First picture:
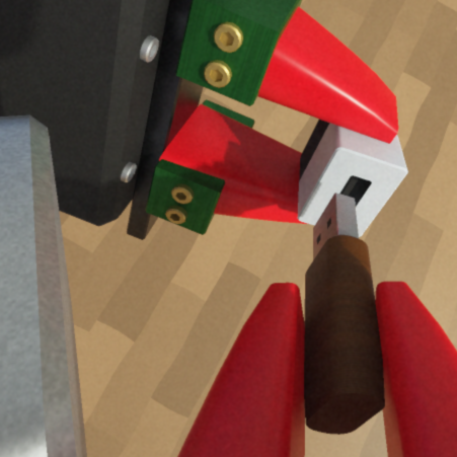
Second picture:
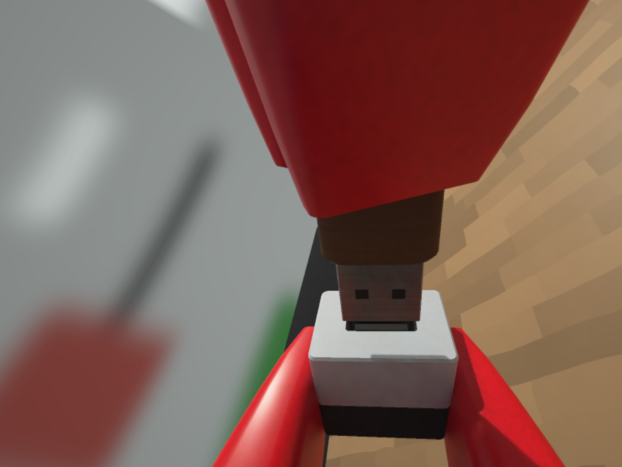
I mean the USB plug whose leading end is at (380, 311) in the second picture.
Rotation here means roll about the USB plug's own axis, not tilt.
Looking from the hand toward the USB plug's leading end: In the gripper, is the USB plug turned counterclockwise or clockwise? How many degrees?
26 degrees clockwise
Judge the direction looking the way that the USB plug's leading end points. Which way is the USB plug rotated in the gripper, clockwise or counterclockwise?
clockwise
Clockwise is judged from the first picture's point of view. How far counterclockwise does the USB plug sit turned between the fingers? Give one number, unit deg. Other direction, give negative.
-26
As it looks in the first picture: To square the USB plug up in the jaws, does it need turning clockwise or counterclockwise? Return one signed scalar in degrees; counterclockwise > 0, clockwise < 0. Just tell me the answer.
26
